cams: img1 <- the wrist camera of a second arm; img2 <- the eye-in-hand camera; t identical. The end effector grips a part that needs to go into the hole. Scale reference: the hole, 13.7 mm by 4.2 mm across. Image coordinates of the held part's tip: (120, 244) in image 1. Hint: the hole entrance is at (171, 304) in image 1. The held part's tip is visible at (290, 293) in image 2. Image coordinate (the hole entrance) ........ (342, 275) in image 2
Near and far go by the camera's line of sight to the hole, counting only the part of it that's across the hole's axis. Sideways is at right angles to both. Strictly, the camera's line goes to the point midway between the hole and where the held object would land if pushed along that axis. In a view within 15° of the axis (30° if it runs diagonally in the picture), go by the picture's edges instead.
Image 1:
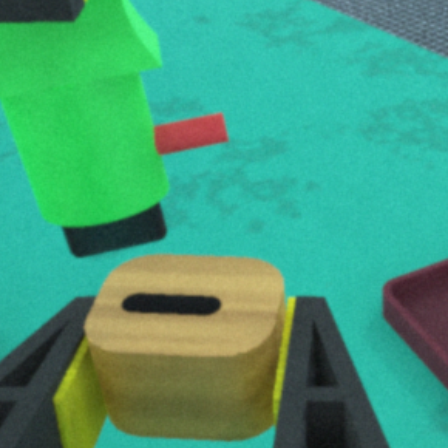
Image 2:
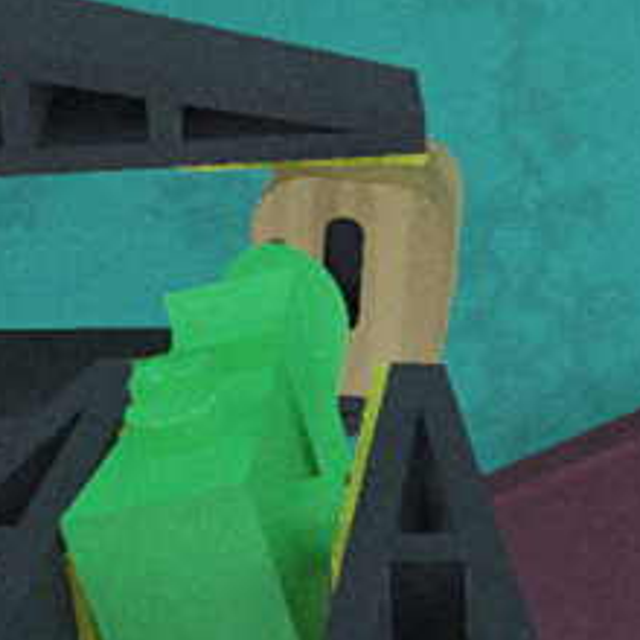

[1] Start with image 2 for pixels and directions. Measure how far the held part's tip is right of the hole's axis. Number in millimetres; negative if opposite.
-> -4.4
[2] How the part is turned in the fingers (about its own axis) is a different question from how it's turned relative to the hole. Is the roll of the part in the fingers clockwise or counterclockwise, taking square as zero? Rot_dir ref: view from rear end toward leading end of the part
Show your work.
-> Across its leading end, its midline runs from (278, 296) to (302, 291)
Square in the fingers, that would run from (277, 293) to (302, 293)
So it's rolled about 13° counterclockwise
Answer: counterclockwise
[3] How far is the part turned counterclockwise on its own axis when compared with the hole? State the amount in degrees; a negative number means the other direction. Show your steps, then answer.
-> Across its leading end, its midline runs from (278, 296) to (302, 291)
Matched to the hole, that would run from (277, 292) to (302, 294)
So it's rolled about 18° counterclockwise
Answer: 18
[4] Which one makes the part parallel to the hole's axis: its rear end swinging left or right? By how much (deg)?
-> left, 2°
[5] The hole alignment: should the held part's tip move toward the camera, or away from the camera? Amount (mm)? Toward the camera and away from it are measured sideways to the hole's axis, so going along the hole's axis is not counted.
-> away, 2.7 mm
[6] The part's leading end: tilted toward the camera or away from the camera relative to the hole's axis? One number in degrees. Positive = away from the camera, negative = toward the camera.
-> 7
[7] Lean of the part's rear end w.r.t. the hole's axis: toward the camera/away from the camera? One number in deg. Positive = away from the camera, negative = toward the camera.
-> -7
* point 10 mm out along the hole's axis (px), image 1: (160, 244)
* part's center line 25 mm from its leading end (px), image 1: (59, 50)
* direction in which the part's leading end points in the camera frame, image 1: [0.11, 0.82, 0.56]
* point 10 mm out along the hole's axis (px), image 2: (328, 319)
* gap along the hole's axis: 12.4 mm
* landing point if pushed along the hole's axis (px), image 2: (310, 240)
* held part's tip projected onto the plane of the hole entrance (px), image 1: (137, 320)
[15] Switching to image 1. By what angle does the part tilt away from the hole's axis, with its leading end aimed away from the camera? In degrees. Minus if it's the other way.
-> -6
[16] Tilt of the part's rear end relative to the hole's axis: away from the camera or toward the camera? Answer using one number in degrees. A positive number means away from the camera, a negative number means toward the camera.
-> 6
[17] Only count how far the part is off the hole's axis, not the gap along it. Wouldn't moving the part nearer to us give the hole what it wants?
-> No
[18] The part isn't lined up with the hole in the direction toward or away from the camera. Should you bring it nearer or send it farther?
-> Farther
